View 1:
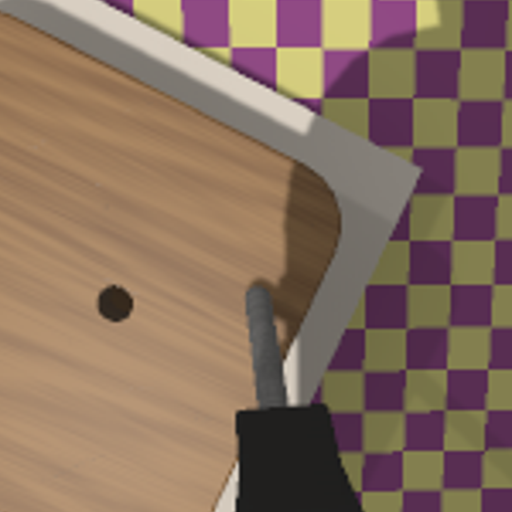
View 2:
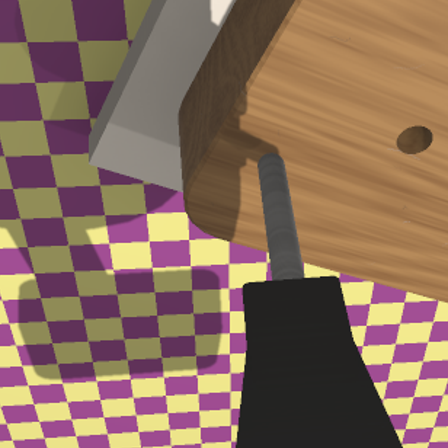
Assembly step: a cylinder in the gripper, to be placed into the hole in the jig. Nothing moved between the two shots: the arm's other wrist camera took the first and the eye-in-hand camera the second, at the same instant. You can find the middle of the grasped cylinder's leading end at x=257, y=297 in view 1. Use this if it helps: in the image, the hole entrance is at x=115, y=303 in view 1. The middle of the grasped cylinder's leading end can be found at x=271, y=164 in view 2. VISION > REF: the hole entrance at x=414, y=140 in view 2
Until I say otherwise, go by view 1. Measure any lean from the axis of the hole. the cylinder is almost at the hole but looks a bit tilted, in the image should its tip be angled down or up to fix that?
its tip should be angled down.
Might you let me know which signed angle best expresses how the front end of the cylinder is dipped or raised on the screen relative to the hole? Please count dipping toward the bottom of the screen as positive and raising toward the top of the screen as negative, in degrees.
-19°
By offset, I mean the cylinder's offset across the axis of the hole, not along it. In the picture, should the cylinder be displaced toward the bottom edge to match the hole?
Yes
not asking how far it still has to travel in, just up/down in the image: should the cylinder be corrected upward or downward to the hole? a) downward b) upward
a
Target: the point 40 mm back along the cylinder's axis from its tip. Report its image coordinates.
x=272, y=401
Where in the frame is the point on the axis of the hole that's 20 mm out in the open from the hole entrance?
x=101, y=313
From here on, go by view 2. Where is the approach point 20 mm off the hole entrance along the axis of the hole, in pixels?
x=433, y=217
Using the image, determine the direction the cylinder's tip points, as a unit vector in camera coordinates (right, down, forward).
[-0.10, -0.60, 0.79]
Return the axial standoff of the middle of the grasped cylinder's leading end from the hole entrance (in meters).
0.0038 m
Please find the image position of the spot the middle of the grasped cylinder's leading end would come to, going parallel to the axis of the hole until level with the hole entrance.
x=269, y=150
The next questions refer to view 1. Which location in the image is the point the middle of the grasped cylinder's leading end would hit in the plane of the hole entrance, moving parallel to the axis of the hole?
x=257, y=295
